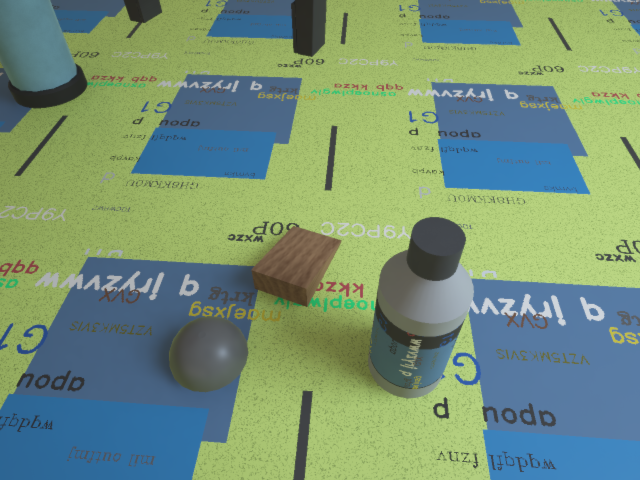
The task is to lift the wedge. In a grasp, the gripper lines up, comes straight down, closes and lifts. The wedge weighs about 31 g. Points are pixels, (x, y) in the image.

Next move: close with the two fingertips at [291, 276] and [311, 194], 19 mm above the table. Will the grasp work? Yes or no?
No
